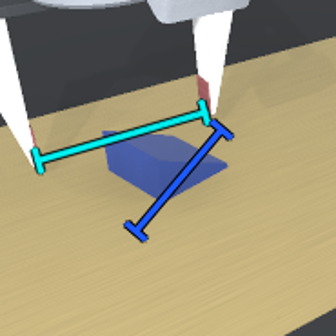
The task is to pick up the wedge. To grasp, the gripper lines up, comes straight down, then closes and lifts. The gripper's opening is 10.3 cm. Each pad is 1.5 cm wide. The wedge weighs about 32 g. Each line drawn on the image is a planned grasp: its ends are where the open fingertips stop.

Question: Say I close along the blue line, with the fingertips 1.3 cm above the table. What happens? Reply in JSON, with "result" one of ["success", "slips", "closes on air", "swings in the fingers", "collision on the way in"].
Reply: {"result": "slips"}
